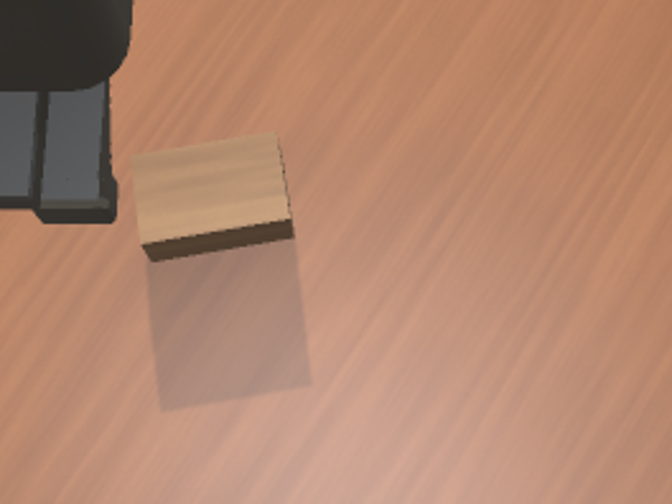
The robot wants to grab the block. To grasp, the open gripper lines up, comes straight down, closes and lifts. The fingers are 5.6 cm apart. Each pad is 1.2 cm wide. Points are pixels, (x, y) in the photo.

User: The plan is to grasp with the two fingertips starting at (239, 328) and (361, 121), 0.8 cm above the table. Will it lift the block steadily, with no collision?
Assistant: No
